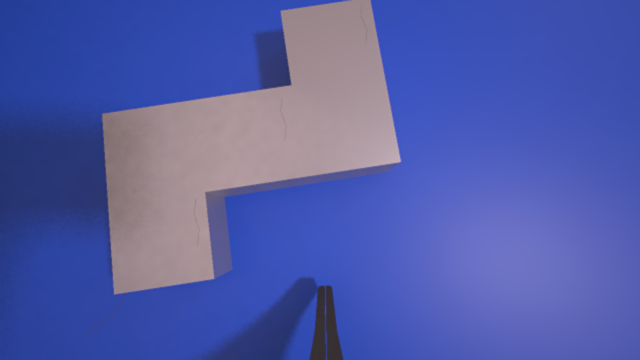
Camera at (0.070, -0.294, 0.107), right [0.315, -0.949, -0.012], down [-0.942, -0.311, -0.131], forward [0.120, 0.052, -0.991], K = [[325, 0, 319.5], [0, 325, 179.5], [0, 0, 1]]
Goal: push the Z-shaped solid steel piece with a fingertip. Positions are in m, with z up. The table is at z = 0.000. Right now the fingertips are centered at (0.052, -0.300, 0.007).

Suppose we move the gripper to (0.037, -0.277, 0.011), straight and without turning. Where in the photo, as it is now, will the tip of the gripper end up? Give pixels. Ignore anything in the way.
(231, 317)

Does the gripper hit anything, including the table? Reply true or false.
false
